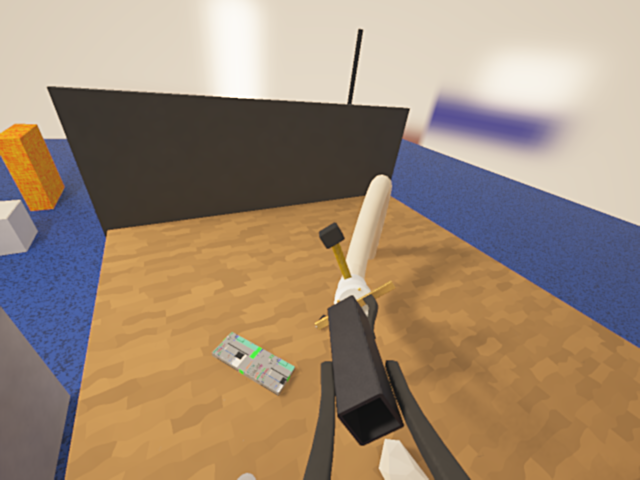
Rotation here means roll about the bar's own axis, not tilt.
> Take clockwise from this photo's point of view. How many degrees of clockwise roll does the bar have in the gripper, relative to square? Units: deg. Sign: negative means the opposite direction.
-32
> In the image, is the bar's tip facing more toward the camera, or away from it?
Away
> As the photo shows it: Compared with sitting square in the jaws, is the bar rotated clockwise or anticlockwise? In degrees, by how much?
Anticlockwise, 32 degrees
